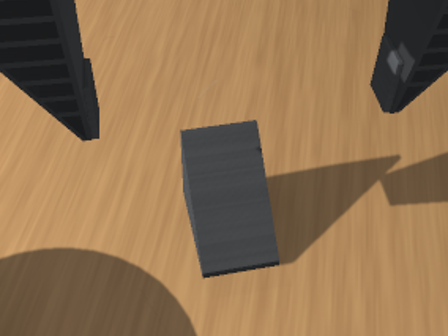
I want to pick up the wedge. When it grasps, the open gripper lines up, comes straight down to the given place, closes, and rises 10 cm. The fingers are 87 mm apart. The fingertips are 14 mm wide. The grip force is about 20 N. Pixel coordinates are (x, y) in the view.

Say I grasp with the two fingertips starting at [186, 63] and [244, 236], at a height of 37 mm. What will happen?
The fingers miss it, and close on air.
